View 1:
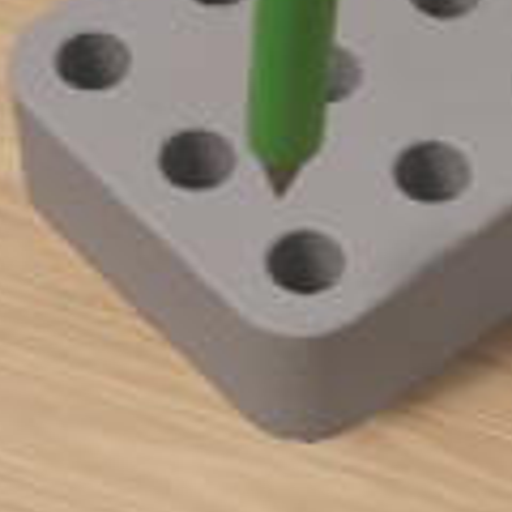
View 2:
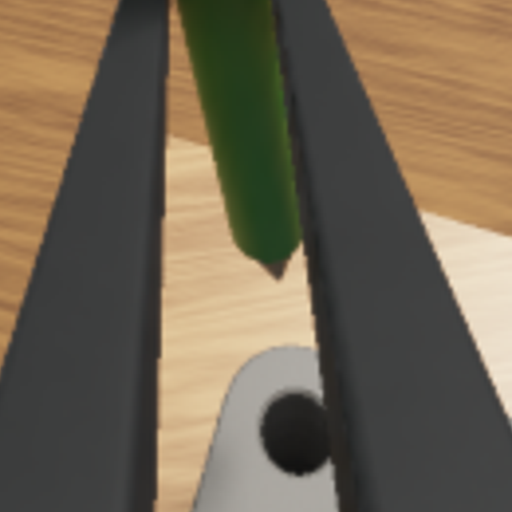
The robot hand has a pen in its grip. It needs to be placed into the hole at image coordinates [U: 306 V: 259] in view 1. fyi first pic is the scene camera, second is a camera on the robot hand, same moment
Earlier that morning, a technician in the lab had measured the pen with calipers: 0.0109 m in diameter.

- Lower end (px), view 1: [278, 195]
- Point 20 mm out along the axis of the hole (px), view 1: [303, 179]
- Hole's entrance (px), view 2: [297, 432]
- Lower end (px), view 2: [278, 278]
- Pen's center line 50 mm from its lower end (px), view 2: [240, 81]
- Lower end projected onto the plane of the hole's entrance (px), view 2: [278, 363]
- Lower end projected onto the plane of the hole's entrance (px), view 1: [284, 315]
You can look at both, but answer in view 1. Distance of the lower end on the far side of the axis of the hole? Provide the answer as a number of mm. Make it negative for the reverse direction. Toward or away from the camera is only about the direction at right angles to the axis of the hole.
-9.9
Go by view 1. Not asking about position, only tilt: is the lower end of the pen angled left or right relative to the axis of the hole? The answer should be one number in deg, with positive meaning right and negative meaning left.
-4
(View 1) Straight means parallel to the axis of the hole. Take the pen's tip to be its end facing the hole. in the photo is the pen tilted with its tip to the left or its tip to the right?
left
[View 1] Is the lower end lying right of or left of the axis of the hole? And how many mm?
Left, 3.6 mm
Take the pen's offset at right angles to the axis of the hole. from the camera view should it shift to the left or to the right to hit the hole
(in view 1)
to the right
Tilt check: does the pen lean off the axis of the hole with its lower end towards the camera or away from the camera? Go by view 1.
Away
